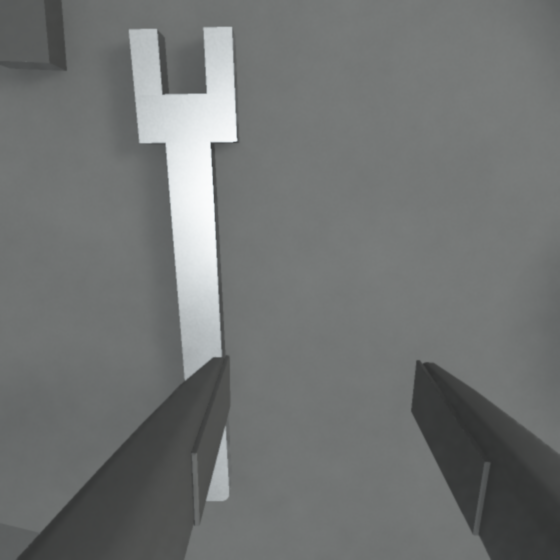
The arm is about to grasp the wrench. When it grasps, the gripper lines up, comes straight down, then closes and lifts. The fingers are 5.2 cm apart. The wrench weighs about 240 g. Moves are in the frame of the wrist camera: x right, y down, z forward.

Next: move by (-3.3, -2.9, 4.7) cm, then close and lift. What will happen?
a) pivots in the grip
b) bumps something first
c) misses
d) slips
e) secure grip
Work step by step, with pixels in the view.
Open fingertips: (161, 279) and (292, 281)
Their height above the table: 0.3 cm
Way in: clear.
The fingers overlap it by 0.6 cm from their tips.
Width at the pads: 1.5 cm
Once gripped, the pads press on it head-on.
Weight: about 240 g
Center of mass: (199, 274), 0.3 cm horizontally from the middle of where it's gripped
The pads can hold that.
Answer: e

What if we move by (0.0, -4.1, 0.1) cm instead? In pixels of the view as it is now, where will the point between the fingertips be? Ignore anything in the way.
(321, 238)

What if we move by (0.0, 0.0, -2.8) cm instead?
(334, 415)

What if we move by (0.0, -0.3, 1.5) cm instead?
(316, 363)

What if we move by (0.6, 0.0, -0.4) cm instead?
(345, 387)

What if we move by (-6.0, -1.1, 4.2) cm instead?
(155, 329)

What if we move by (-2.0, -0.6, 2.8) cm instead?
(255, 347)
